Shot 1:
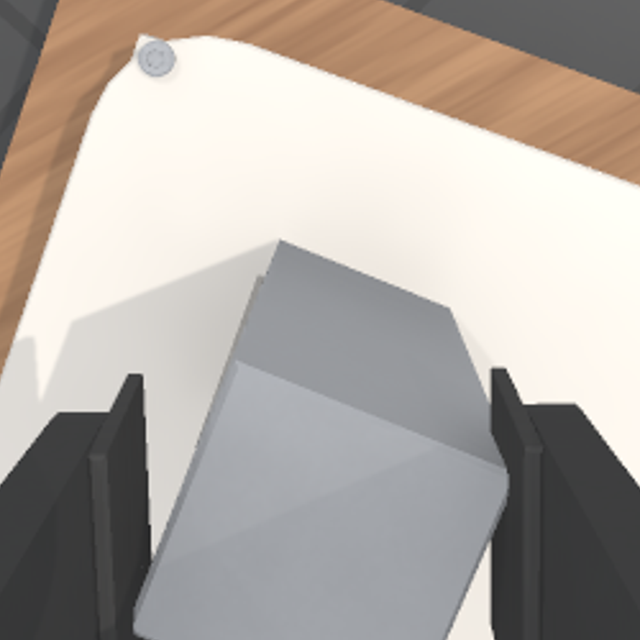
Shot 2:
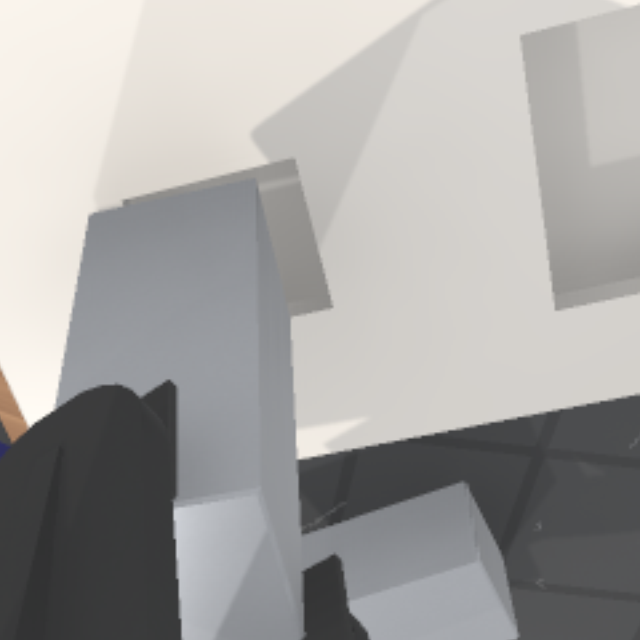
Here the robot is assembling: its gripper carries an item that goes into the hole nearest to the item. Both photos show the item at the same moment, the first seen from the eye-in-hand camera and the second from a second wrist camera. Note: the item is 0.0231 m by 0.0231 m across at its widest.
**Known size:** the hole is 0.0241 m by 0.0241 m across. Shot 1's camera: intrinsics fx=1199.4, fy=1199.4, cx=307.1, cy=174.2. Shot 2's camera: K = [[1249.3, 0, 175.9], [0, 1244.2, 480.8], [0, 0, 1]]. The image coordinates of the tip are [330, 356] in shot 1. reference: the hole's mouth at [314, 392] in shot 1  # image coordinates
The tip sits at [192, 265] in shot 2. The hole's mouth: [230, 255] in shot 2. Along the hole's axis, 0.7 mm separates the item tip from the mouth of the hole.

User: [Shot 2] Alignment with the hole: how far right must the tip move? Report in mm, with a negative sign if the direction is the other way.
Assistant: 5.1

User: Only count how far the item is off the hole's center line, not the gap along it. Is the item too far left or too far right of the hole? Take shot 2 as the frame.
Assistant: left

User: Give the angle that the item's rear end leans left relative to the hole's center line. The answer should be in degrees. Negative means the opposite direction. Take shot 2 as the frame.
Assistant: -1

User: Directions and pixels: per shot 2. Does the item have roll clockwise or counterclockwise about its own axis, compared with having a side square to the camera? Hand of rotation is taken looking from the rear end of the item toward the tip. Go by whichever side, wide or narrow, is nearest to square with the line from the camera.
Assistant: counterclockwise

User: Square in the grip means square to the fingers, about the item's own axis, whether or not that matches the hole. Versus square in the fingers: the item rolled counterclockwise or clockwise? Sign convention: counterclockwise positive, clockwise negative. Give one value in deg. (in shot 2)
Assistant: -23

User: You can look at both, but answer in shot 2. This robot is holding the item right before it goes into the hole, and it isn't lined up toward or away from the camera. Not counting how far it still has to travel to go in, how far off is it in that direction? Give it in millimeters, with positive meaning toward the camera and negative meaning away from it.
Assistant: -1.6 mm

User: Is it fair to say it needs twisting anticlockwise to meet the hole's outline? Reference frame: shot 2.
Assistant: Yes

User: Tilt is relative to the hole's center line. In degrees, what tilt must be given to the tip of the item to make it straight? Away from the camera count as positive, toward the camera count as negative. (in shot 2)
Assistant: +2°

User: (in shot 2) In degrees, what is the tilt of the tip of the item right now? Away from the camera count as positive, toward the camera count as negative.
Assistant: -2°

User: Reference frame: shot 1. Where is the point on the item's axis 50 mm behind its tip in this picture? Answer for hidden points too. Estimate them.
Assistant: [322, 500]

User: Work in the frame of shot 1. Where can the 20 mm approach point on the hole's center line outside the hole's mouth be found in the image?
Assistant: [317, 443]

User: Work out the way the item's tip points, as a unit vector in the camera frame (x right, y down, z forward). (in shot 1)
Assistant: [0.03, -0.10, 0.99]

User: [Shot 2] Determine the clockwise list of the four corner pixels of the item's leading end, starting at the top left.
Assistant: [93, 214], [252, 179], [286, 314], [138, 343]

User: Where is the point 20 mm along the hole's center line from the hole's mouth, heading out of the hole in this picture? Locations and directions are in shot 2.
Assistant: [226, 334]

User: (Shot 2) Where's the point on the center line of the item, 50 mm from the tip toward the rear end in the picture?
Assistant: [179, 511]

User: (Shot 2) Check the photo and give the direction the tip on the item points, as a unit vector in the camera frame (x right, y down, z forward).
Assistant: [0.04, -0.67, 0.74]

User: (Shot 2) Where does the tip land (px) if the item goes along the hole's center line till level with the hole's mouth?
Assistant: [192, 263]

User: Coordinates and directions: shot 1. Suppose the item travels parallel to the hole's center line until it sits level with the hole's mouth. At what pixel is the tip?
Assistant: [330, 354]

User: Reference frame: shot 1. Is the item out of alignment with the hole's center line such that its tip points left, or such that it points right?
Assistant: right

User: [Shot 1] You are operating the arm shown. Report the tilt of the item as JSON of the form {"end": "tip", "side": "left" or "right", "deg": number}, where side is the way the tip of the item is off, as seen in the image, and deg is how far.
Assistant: {"end": "tip", "side": "right", "deg": 2}
